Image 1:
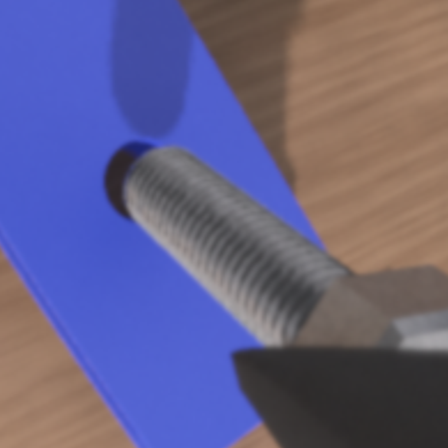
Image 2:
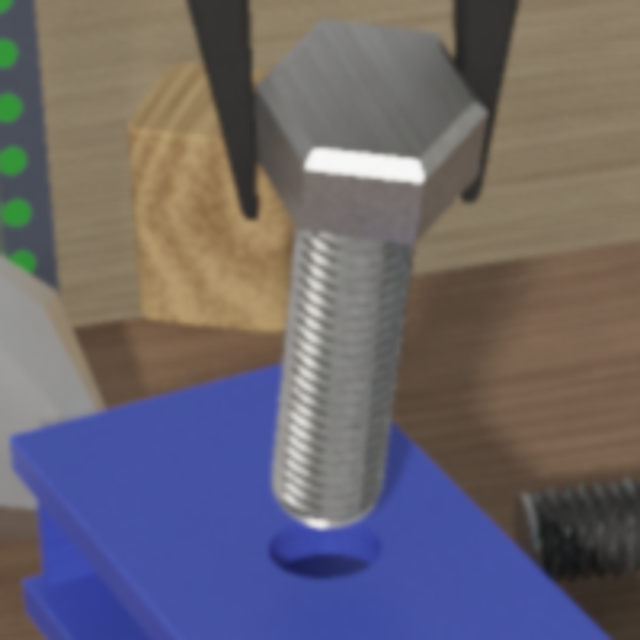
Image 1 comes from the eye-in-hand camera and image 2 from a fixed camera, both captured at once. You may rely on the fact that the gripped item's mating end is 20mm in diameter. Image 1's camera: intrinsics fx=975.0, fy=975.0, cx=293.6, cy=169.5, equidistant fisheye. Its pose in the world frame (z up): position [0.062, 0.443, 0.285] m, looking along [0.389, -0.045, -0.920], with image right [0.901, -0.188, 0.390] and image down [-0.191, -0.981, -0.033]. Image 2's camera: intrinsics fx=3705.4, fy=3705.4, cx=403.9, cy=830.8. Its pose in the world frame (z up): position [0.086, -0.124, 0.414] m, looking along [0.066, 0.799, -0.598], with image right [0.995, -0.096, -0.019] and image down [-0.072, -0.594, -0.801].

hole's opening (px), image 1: (145,181)
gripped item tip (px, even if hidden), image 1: (163,185)
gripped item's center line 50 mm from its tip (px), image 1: (268,275)
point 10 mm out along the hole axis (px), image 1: (155,180)
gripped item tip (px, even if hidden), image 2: (325,486)
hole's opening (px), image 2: (325,547)
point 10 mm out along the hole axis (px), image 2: (323,500)
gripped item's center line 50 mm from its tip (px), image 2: (347,302)
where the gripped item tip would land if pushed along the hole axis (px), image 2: (328,551)
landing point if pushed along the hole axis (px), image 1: (148,186)

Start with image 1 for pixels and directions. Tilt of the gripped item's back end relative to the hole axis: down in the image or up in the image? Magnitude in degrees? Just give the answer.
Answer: down, 20 degrees

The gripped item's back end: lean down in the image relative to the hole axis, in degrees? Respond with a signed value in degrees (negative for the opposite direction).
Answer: +20

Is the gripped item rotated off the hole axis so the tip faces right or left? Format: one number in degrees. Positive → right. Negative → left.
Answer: -8

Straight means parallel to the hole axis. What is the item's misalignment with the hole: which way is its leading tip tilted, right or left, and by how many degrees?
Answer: Left, 8 degrees
